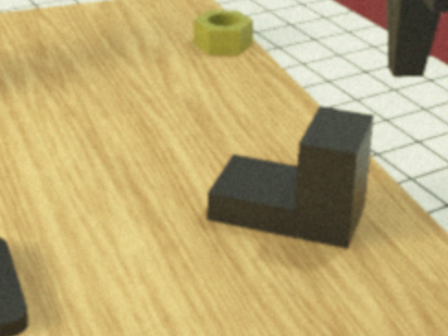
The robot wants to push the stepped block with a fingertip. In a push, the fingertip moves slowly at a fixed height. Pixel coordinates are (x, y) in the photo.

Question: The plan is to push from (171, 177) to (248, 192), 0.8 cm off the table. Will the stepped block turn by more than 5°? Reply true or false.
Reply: false
